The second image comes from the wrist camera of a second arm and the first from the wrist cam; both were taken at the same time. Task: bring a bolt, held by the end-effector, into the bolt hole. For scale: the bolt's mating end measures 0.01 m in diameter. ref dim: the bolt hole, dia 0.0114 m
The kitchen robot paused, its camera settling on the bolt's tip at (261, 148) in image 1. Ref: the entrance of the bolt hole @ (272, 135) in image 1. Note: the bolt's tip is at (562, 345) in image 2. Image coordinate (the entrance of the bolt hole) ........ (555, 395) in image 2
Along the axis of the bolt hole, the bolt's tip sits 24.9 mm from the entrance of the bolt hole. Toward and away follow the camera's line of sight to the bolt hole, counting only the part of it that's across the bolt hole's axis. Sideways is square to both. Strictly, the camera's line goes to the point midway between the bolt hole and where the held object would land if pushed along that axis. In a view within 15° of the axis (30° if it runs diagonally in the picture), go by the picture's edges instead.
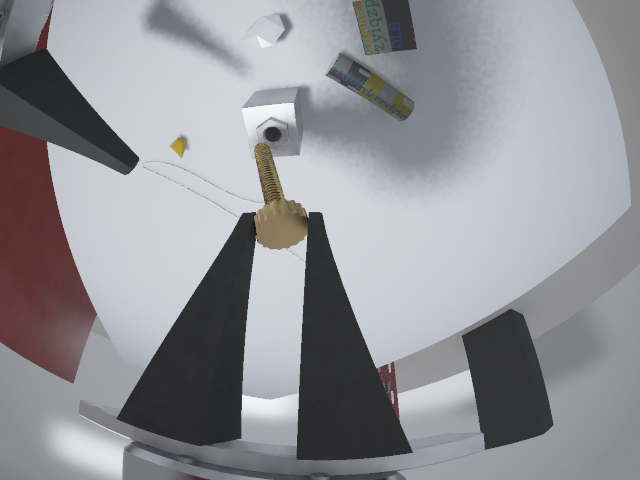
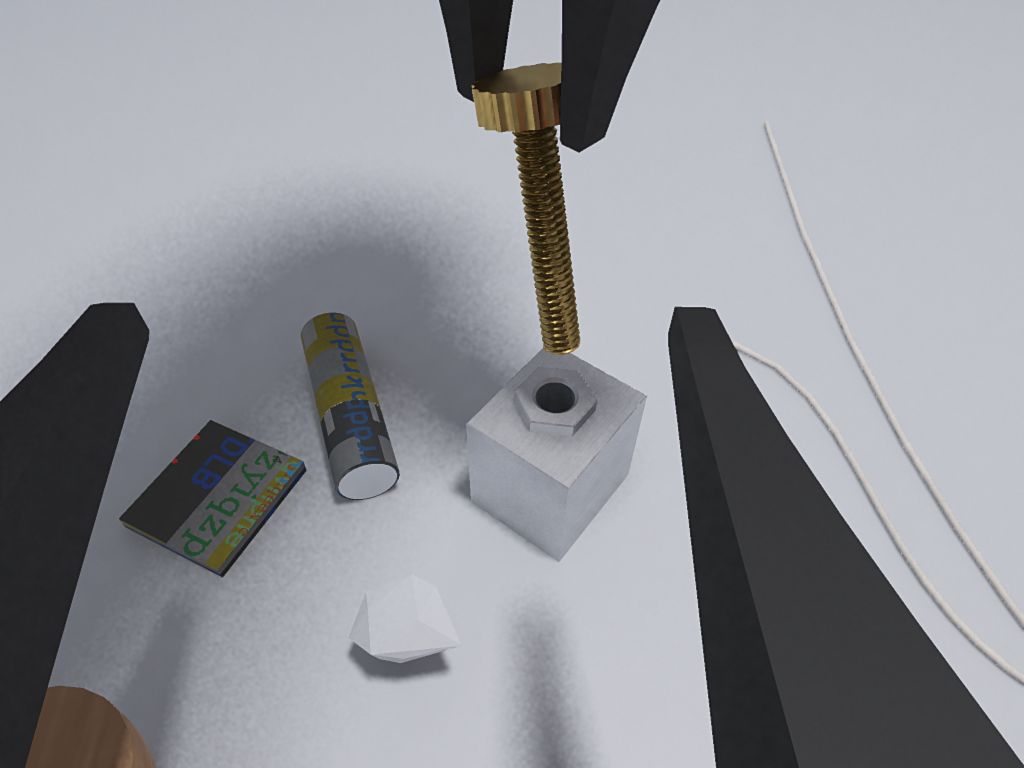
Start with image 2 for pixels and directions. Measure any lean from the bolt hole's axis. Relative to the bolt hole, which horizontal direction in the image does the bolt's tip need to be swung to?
Left

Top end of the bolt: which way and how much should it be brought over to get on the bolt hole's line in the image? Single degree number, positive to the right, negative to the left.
11°

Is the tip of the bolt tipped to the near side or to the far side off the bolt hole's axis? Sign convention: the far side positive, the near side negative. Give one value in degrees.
-15

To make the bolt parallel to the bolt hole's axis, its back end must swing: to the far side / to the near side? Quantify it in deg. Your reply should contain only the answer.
15° to the near side

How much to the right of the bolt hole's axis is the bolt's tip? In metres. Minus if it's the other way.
0.001

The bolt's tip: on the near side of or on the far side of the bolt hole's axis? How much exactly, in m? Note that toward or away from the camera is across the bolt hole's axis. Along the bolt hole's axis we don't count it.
0.003 m to the near side

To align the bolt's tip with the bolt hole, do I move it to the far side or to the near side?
far side
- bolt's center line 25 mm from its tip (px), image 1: (267, 173)
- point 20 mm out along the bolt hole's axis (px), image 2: (559, 348)
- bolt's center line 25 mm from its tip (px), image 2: (550, 257)
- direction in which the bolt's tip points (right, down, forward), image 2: [0.15, 0.81, 0.56]
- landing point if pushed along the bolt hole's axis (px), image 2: (556, 404)
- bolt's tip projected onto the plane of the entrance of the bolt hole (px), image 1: (268, 132)

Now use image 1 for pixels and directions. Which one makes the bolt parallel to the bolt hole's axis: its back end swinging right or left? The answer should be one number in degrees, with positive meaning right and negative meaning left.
-18
